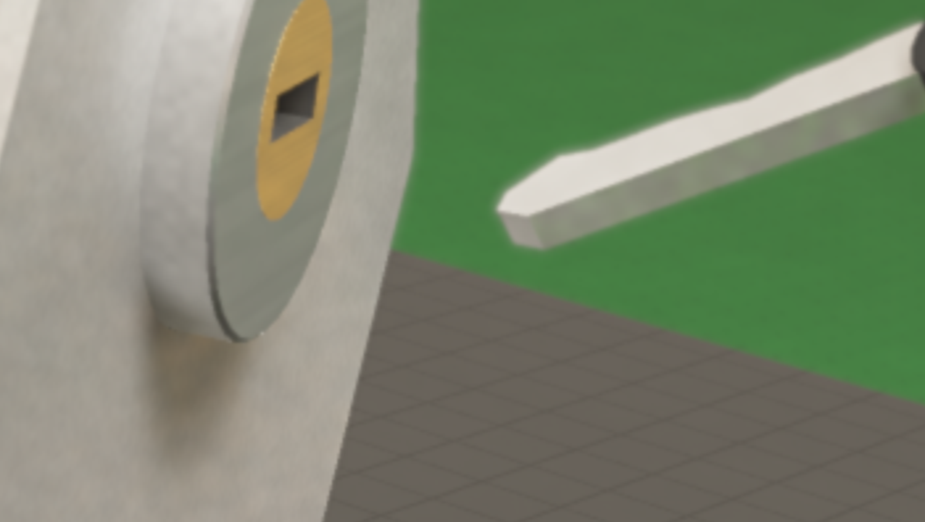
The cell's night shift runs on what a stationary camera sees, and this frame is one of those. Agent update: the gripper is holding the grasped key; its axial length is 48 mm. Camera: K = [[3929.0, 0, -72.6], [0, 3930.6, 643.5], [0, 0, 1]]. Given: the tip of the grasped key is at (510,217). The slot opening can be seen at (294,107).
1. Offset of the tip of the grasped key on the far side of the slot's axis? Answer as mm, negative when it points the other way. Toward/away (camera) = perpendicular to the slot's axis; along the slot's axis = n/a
1
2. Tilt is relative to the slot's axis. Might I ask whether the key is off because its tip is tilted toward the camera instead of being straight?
No
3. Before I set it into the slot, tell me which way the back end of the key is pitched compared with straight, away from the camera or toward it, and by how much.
Toward the camera by 14°
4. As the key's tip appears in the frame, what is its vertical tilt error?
Tip tilted down
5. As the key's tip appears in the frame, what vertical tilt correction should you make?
Tip tilted up
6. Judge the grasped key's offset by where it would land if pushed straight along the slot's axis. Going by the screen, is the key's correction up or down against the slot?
The correction is up on the screen.
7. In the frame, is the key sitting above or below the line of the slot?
Below
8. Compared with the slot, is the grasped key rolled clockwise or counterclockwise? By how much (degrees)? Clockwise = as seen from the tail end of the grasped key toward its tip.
counterclockwise, 15 degrees
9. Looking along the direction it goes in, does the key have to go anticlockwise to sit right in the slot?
No
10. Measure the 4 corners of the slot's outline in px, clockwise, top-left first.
(275,95), (319,71), (312,119), (269,144)
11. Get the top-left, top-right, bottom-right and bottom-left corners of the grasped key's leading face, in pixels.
(506,192), (523,225), (514,243), (496,210)
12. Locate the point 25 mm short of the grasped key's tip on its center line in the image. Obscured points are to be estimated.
(875,83)
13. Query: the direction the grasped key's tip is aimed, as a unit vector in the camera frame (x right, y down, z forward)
[-0.80, 0.27, 0.54]
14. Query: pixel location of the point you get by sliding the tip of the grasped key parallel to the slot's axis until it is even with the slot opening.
(286,174)
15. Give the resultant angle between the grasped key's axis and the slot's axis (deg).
32 degrees
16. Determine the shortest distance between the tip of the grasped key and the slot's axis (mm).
4 mm
